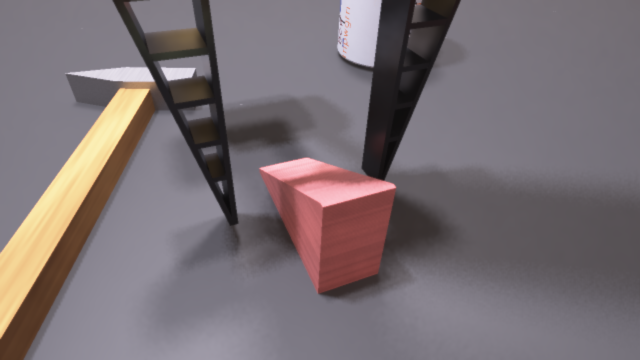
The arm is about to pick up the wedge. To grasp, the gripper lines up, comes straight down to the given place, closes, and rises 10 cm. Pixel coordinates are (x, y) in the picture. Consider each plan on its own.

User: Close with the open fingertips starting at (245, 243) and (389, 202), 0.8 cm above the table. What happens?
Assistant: It's held firmly, and lifts cleanly.

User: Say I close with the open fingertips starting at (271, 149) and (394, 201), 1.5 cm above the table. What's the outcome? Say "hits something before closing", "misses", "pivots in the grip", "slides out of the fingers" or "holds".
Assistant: slides out of the fingers

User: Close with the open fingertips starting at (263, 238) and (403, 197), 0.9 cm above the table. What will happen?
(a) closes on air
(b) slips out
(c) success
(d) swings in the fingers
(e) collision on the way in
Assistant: c

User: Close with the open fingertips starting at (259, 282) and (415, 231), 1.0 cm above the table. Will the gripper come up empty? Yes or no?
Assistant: No

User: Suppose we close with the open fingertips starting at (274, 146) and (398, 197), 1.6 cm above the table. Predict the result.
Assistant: It slips out of the fingers as they lift.

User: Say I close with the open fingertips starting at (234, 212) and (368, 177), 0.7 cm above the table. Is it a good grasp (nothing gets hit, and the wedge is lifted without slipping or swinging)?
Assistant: Yes
